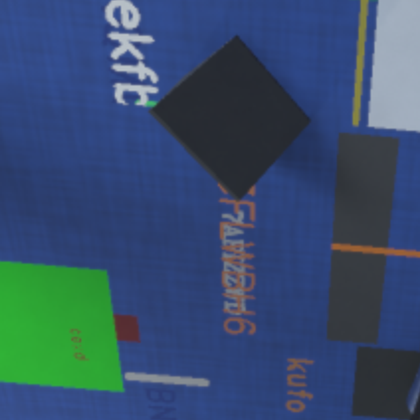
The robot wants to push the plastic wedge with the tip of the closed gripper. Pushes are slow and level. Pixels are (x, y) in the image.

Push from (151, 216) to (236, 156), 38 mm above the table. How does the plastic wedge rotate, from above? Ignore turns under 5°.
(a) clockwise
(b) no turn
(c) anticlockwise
c
